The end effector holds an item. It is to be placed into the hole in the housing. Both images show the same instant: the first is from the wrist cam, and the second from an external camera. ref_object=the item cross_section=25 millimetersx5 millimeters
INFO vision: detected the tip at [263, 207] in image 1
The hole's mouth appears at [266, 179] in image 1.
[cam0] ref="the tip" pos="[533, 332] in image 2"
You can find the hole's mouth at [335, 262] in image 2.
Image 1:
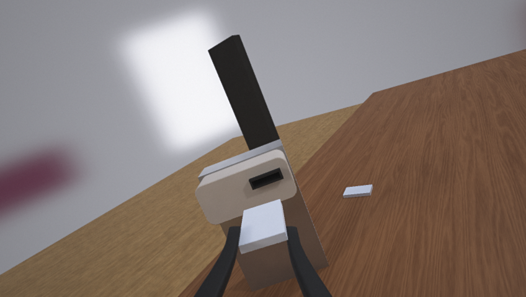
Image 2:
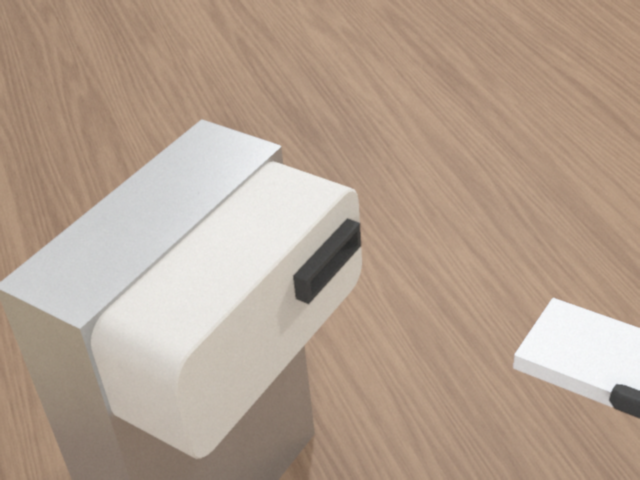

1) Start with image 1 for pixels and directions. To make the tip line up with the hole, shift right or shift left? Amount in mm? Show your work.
Tip at [263, 207], hole at [266, 179]
Gap along the axis ≈ 63.9 mm
Pushed straight in, it lands at [263, 176]
Its miss has a component of 2.9 px left
Scale that way ≈ 1.13 px/mm
Offset = 2.9 / 1.13 = 2.6 mm
=> 2.6 mm right
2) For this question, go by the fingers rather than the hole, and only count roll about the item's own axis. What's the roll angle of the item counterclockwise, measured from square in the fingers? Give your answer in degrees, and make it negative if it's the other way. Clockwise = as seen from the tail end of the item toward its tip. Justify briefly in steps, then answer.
Across its tip, its midline runs from [245, 213] to [281, 202]
Square in the fingers, that would run from [243, 207] to [282, 207]
So it's rolled about 19° counterclockwise
=> 19
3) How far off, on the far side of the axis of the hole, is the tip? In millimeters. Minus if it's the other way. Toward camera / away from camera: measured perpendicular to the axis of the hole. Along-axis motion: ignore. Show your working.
Image 1: tip at [263, 207], hole at [266, 179]
Image 2: tip at [533, 332], hole at [335, 262]
Let g be the gap along the axis, d the offset away from image 1's camera, and s the offset to the right in image 1
s ≈ -2.6 mm
In image 1 it looks 18.3 mm out along the axis: 0.34 g + 0.94 d + 0.01 s = 18.3
In image 2 it looks 55.9 mm out along the axis: 0.9 g + 0.2 d + 0.38 s = 55.9
Solving: g = 64.0 mm, d = -3.7 mm
=> -3.7
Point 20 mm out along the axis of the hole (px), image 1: [266, 188]
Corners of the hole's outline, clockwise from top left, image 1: [251, 181], [278, 171], [281, 177], [253, 187]
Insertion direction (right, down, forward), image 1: [0.00, -0.23, 0.97]
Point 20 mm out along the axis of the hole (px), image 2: [392, 285]
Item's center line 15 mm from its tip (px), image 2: [587, 352]
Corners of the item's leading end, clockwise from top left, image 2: [552, 297], [550, 311], [512, 368], [514, 354]
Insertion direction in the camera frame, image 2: [-0.83, -0.32, 0.45]
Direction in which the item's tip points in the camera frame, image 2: [-0.84, -0.30, 0.45]
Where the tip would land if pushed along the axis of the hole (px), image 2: [332, 254]
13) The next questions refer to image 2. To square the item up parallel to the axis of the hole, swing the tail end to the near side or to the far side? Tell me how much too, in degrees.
0°
